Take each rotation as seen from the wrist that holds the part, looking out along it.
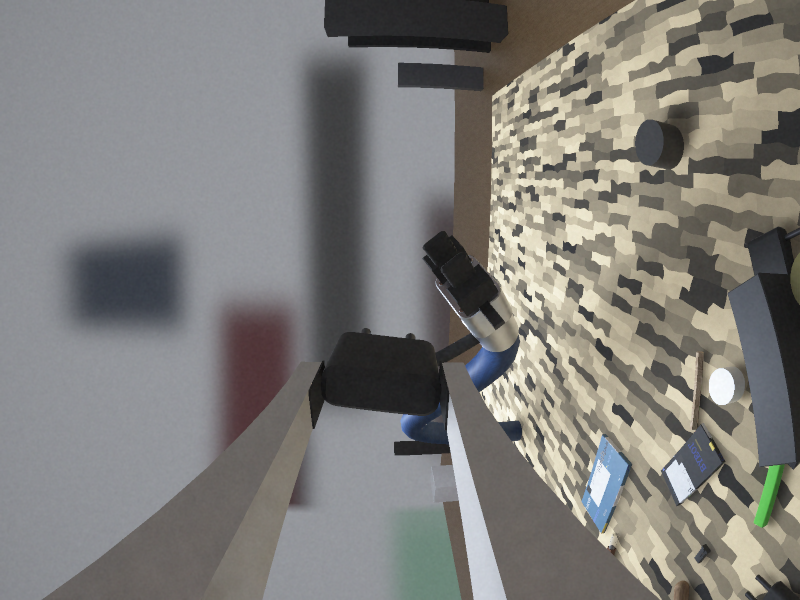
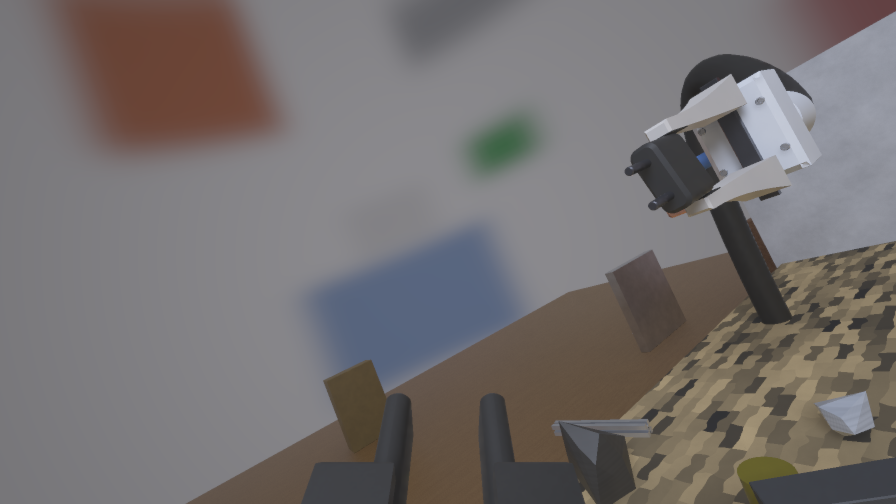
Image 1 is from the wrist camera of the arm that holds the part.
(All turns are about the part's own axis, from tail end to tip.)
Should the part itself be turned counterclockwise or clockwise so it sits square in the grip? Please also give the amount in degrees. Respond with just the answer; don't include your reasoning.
7 degrees counterclockwise
